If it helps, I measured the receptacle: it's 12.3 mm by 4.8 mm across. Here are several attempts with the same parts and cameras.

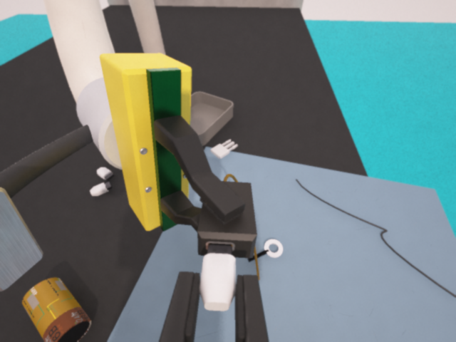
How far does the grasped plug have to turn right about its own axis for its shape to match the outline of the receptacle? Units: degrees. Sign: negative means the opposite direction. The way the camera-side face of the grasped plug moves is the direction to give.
0

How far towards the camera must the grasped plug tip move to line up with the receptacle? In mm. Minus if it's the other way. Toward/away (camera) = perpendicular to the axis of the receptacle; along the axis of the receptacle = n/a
0.0

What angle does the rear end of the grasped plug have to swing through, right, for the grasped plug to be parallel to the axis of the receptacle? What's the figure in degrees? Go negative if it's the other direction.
0
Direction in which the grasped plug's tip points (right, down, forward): [0.02, -0.53, 0.84]

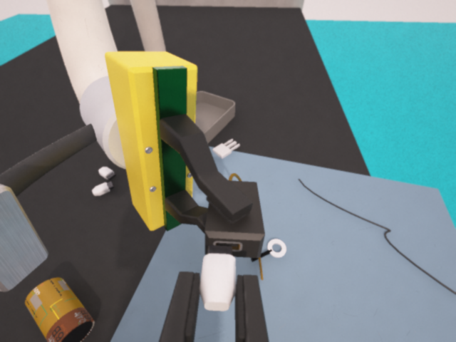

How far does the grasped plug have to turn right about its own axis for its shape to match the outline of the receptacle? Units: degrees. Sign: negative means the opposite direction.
0

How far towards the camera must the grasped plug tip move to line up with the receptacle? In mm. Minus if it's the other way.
1.4

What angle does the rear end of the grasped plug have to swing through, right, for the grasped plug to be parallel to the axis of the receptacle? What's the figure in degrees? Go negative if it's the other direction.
0
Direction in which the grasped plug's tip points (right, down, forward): [0.02, -0.52, 0.85]

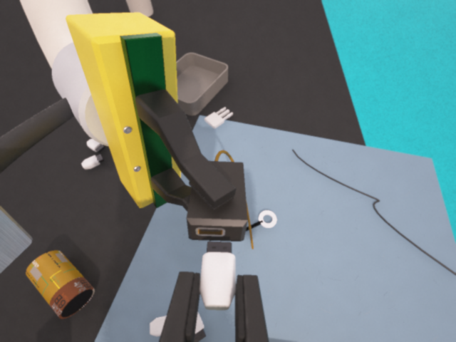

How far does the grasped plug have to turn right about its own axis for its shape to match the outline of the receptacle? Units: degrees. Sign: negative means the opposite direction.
0

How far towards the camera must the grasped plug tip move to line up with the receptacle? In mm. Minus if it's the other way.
3.4

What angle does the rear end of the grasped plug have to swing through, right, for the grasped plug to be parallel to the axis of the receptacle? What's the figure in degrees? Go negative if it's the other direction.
0
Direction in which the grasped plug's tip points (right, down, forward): [0.01, -0.67, 0.75]

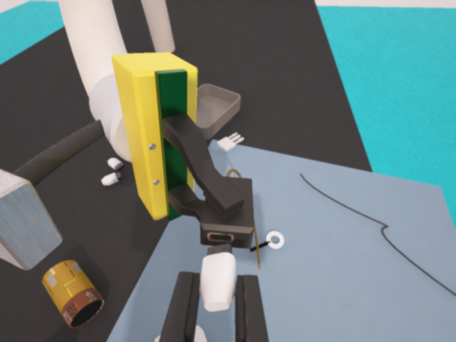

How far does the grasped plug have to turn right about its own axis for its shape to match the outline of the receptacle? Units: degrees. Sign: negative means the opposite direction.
21

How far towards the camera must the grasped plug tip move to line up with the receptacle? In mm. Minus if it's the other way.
-5.0

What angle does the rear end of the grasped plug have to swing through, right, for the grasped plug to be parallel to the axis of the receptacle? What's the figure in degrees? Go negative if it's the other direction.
-2
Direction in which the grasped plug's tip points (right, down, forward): [0.02, -0.53, 0.84]

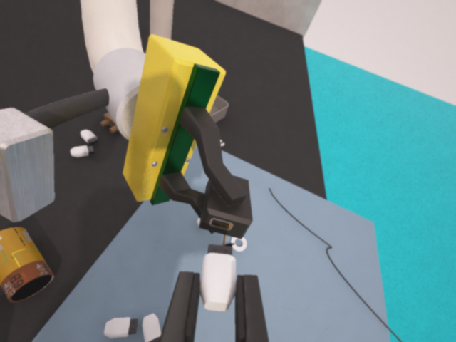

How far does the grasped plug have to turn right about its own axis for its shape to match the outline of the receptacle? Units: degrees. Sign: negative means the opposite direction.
12

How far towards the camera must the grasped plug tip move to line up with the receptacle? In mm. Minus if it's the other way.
-8.4

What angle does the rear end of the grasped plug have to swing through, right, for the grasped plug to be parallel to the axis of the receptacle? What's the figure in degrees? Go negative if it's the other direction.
0
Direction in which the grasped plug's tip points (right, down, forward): [0.02, -0.53, 0.84]

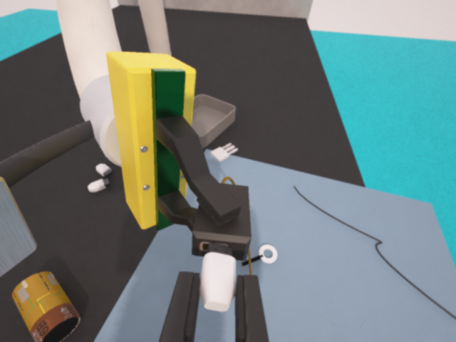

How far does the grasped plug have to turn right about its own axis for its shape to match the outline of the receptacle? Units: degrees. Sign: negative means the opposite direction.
-12

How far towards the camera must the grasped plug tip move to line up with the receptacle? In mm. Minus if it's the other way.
-1.1

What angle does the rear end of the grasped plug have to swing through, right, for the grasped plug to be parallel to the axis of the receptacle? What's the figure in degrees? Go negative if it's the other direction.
-2
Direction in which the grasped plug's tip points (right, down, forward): [0.02, -0.53, 0.84]

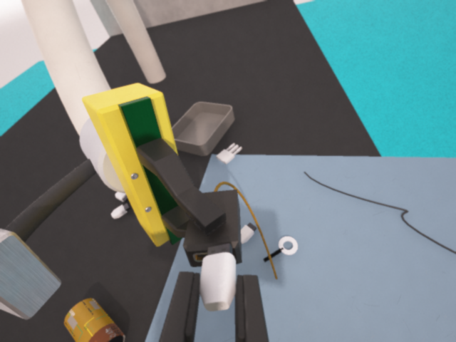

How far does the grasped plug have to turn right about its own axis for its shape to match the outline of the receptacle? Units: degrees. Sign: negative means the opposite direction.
10

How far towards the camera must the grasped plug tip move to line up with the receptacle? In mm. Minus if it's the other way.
-10.6

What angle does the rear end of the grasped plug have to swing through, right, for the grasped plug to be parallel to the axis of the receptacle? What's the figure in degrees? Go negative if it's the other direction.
0
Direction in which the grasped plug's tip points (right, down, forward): [0.02, -0.53, 0.84]

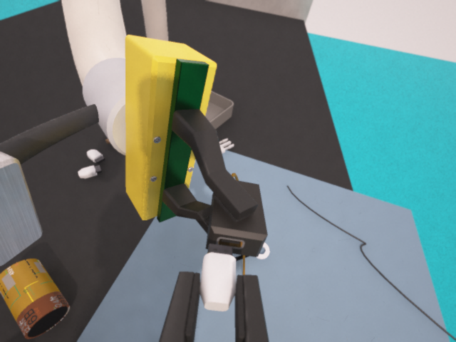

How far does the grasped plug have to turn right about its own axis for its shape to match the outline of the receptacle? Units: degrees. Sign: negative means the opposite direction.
2

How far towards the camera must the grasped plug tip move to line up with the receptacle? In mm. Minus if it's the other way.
-0.5

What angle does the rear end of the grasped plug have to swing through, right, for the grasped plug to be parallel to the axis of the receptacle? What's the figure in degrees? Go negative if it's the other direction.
0
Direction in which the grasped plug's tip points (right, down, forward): [0.02, -0.54, 0.84]
